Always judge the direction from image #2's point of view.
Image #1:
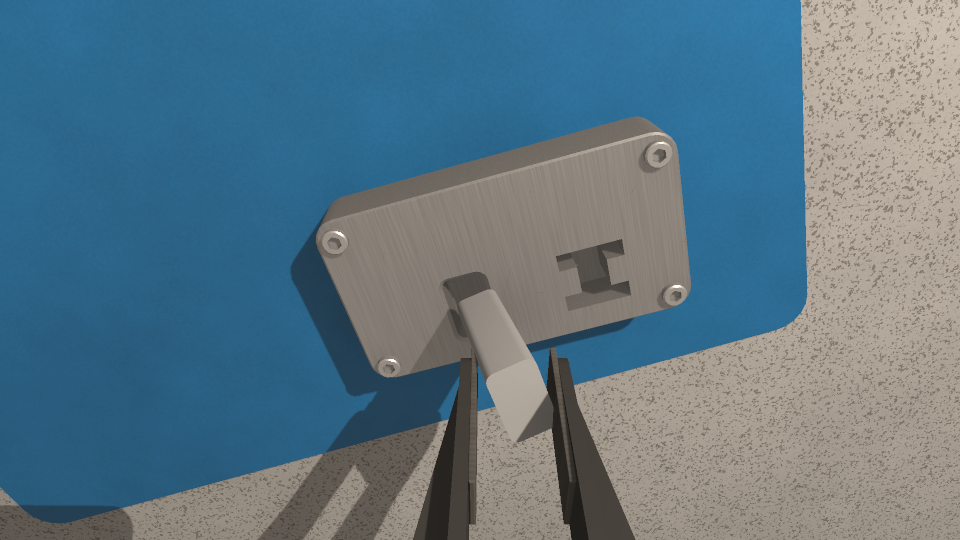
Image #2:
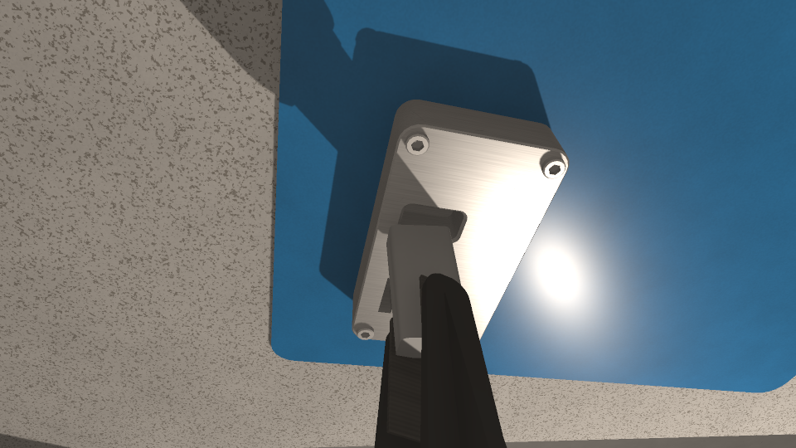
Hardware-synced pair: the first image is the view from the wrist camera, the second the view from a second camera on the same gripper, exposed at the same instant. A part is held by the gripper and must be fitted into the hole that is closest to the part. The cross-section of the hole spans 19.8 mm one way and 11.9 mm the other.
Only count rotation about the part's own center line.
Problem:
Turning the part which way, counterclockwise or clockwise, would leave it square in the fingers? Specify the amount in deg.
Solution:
20 deg clockwise
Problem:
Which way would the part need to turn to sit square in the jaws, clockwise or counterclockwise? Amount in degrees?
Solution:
20 deg clockwise
